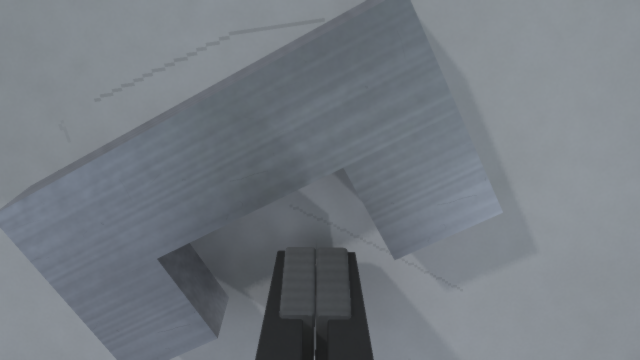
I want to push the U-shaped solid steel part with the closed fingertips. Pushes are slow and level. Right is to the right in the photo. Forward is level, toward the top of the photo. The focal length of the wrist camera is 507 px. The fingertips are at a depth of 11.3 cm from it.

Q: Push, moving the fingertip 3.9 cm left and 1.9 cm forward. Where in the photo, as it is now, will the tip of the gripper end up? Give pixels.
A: [126, 212]

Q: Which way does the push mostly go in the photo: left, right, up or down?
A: left

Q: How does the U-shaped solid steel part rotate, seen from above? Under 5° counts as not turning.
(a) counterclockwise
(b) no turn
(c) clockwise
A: c
